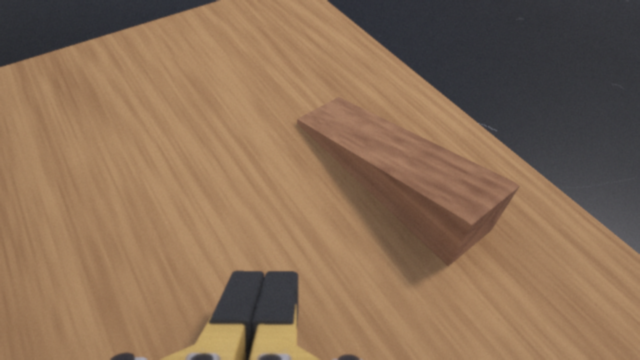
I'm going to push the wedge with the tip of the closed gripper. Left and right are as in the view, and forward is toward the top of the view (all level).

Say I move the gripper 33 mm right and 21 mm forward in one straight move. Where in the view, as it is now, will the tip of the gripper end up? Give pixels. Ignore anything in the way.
[368, 233]

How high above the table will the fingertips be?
14 mm

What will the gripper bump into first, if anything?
Nothing

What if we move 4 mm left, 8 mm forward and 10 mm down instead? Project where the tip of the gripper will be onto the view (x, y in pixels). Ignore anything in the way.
[257, 283]
